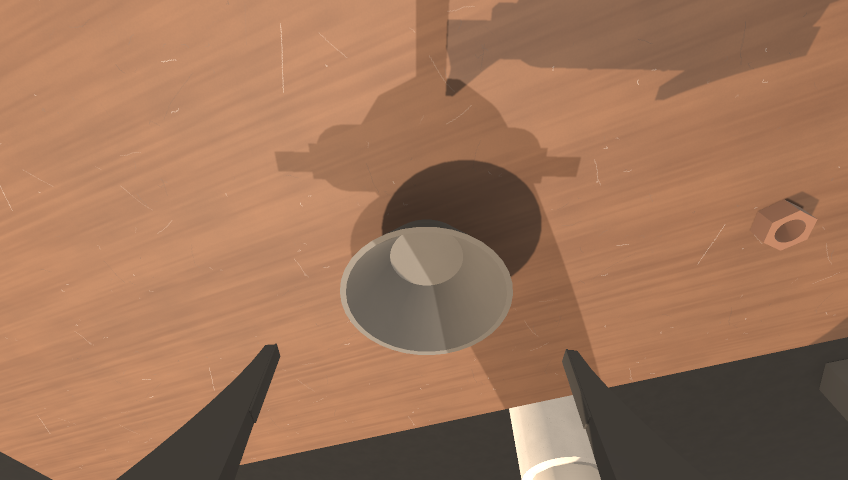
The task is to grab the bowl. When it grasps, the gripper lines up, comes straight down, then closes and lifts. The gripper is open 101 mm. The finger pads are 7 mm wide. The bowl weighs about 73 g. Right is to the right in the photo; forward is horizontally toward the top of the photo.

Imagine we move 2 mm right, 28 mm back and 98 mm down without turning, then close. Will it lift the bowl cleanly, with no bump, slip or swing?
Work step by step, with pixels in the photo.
Open fingertips: (340, 249) and (512, 252)
Their height above the table: 30 mm
Way in: clear.
The fingers overlap it by 14 mm from their tips.
Width at the pads: 91 mm
Once gripped, the pads press on it about 30° from head-on.
Weight: about 73 g
Center of mass: (426, 272), 25 mm horizontally from the middle of where it's gripped
The pads can hold that.
Answer: Yes.
